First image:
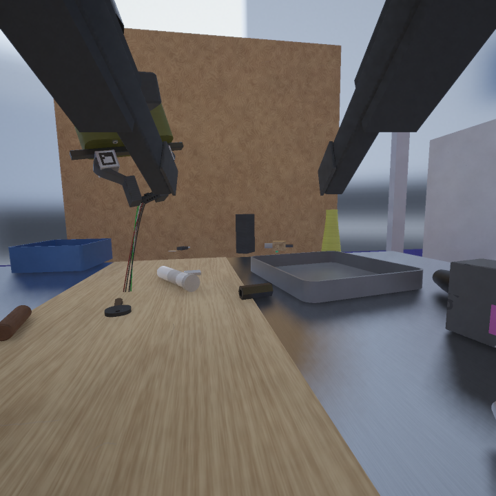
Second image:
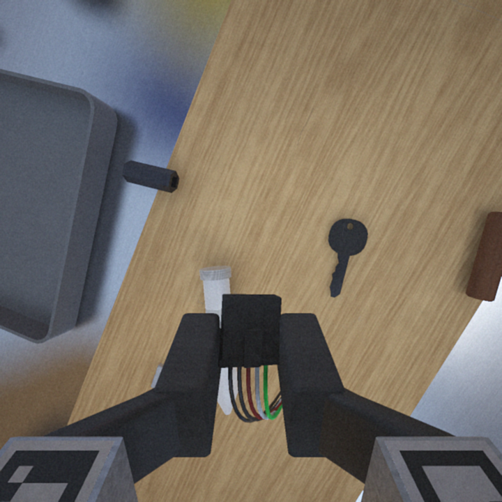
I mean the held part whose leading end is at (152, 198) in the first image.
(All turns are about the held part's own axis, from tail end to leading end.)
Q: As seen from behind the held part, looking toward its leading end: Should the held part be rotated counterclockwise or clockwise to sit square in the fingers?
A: counterclockwise
